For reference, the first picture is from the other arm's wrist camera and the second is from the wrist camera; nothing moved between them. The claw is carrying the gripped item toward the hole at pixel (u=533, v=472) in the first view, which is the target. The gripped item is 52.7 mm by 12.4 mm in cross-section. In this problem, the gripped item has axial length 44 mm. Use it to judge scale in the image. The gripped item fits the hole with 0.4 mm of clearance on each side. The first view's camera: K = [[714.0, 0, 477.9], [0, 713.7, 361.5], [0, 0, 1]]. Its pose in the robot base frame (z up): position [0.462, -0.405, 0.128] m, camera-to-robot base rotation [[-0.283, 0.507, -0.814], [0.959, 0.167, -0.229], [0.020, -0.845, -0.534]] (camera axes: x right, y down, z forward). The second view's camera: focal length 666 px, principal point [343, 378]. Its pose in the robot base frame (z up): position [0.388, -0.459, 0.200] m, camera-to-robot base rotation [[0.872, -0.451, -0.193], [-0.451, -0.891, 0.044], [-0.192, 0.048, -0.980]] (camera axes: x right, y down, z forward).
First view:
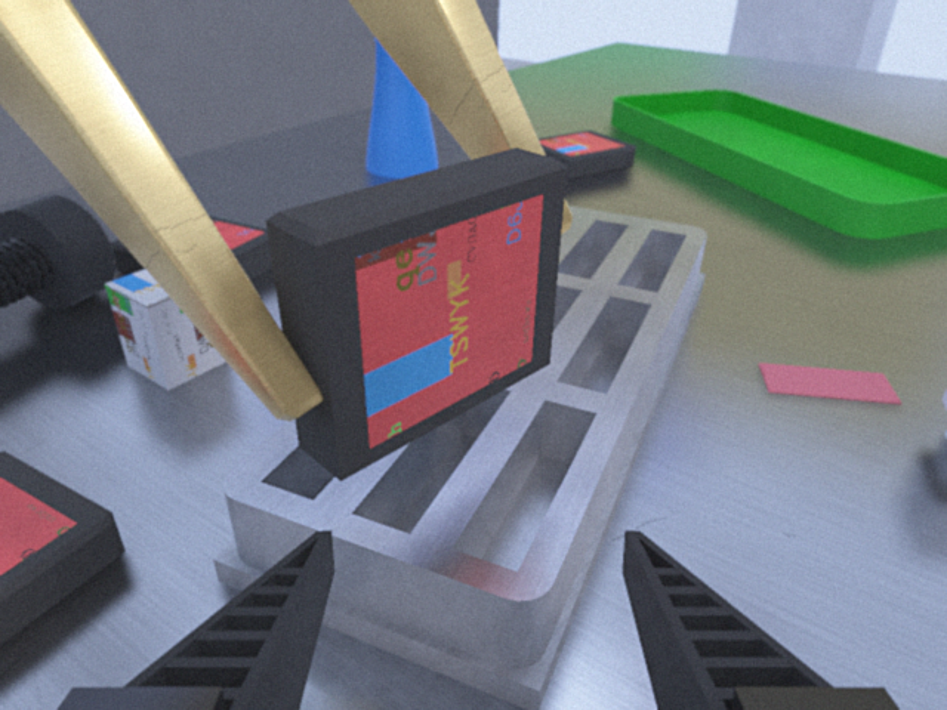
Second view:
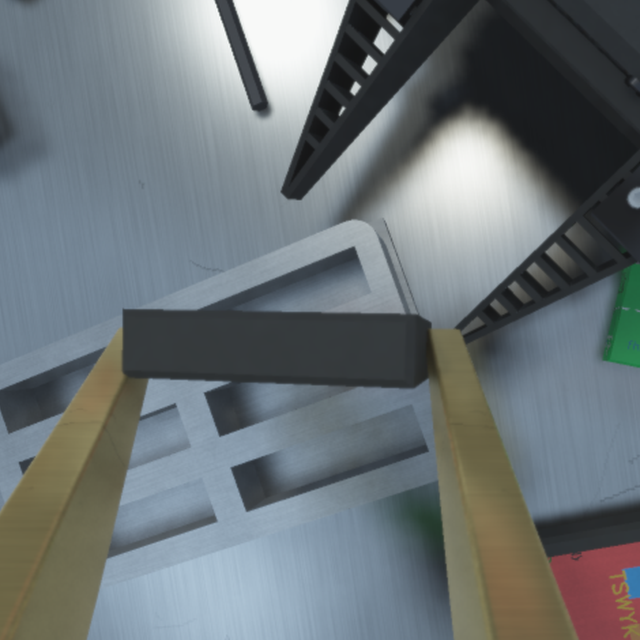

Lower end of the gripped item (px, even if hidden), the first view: [435, 408]
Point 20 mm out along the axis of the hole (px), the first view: [539, 396]
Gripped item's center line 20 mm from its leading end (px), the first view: [434, 316]
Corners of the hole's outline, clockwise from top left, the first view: [545, 399], [597, 413], [517, 571], [451, 548]
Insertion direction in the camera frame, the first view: [-0.02, 0.85, 0.53]
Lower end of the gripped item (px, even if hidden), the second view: [318, 346]
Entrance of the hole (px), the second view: [271, 305]
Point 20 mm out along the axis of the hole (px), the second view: [246, 300]
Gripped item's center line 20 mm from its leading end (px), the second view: [296, 347]
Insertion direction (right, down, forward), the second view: [0.19, -0.05, 0.98]
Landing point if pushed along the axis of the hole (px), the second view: [336, 346]
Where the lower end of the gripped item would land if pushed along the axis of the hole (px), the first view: [436, 488]

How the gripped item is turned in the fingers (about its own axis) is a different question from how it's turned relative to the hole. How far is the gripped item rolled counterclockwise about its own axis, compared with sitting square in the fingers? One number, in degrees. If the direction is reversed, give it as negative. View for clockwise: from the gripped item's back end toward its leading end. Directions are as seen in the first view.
-1

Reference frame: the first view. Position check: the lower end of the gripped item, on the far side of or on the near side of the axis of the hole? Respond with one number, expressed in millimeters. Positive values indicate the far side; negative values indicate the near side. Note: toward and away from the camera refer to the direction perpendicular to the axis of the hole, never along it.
-5.9

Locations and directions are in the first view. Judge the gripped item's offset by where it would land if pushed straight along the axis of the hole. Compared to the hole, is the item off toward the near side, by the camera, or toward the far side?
Toward the near side, 5.9 mm.

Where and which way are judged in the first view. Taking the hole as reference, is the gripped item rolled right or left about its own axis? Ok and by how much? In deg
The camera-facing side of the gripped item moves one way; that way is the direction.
Left, 22°

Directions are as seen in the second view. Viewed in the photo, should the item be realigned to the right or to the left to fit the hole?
Left
